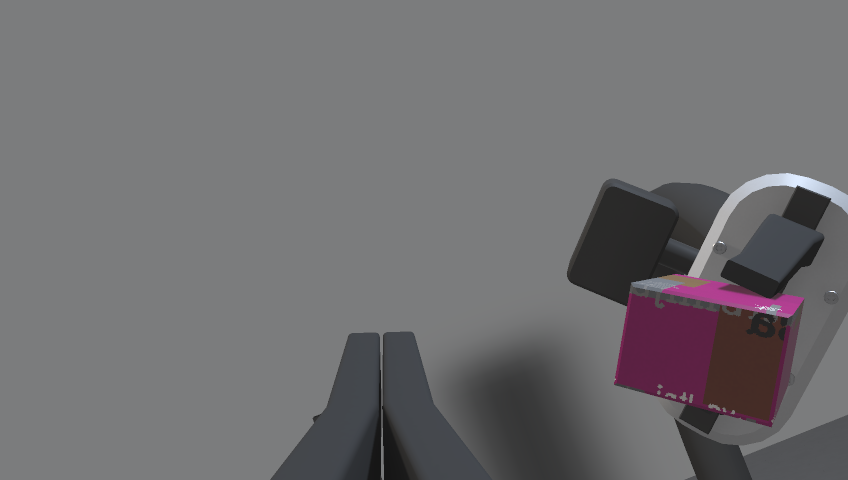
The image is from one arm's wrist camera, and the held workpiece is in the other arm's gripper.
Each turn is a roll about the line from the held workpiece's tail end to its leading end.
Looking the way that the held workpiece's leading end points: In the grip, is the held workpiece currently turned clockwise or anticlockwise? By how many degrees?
clockwise, 15°
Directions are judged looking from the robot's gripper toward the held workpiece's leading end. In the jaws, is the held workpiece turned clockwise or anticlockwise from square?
clockwise
